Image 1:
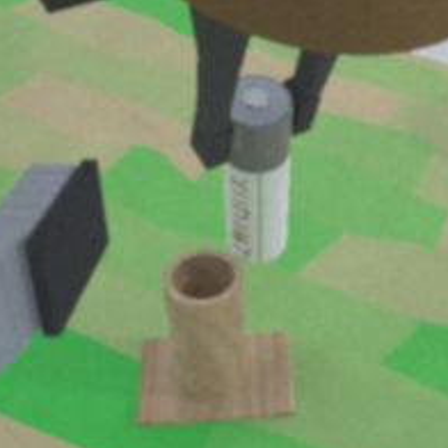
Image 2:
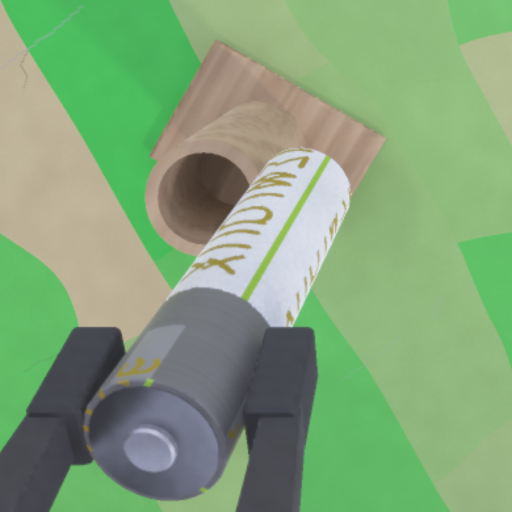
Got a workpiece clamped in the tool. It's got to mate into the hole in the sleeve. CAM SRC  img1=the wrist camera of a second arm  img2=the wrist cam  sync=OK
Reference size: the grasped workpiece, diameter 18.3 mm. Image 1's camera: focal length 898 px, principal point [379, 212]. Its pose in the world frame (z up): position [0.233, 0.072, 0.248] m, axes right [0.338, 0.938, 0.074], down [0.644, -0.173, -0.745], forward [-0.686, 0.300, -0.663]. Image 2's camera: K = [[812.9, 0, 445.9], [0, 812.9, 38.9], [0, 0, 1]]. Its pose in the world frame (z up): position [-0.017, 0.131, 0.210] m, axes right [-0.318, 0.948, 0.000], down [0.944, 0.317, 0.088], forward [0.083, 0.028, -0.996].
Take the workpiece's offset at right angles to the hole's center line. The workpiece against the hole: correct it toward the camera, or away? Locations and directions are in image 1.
toward the camera
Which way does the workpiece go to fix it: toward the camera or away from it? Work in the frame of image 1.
Toward the camera, 12.3 mm.
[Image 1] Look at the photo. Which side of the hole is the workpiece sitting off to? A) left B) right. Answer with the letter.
B
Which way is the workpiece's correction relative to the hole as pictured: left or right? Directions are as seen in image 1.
Left
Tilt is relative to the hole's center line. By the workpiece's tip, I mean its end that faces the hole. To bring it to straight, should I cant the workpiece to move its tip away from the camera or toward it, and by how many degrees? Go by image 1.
Tip toward the camera, 14°
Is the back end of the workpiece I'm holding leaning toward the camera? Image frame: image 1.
Yes.
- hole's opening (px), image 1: [203, 276]
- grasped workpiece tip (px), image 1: [256, 238]
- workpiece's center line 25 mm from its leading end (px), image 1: [256, 192]
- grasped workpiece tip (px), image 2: [305, 189]
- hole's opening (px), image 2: [204, 198]
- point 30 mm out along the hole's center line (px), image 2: [150, 251]
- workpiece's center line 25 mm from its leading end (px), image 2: [263, 260]
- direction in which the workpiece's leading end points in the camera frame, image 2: [0.12, -0.30, 0.95]
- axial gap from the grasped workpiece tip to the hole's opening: 2.5 mm
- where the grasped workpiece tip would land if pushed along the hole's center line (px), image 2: [307, 186]
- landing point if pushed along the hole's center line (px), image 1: [256, 244]
